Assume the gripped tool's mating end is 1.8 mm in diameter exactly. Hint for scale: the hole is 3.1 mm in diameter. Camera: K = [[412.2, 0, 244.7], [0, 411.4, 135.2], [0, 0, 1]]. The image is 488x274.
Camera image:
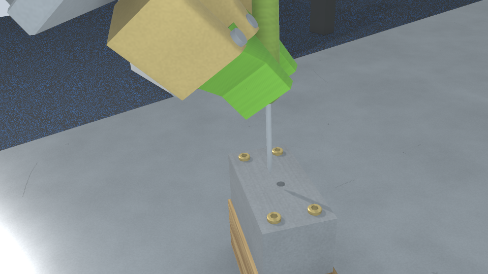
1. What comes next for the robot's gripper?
Shift the gripped tool 3.8 mm right. Then guide it straight in.
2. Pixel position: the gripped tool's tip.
(270, 173)
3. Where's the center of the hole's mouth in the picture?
(280, 184)
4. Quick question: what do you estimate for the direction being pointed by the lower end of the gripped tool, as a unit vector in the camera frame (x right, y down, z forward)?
[0.05, 0.87, 0.49]
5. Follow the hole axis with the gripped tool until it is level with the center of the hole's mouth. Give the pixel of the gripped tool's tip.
(270, 183)
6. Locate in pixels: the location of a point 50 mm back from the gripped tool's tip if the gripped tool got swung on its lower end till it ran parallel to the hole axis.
(268, 34)
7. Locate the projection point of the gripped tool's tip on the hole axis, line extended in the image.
(280, 174)
